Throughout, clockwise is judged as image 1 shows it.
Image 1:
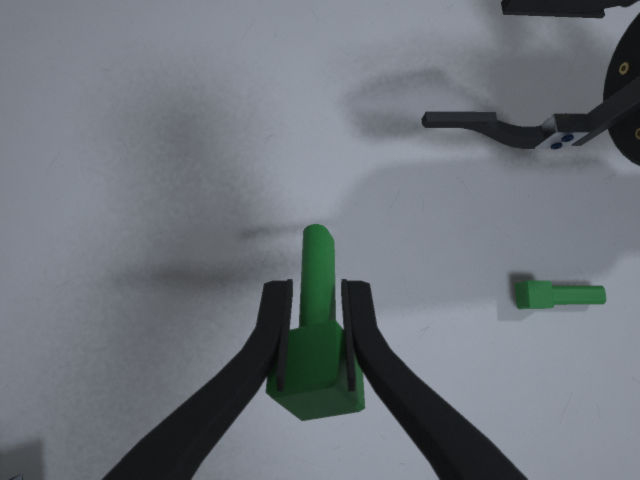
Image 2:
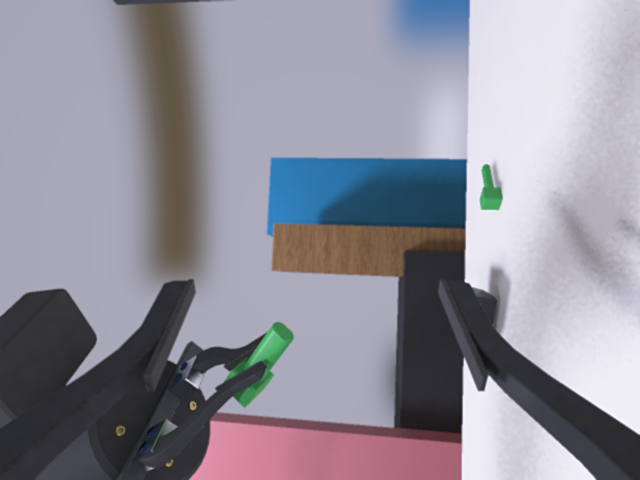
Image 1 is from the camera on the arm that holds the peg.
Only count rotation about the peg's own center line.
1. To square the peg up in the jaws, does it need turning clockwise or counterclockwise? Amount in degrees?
clockwise, 24°
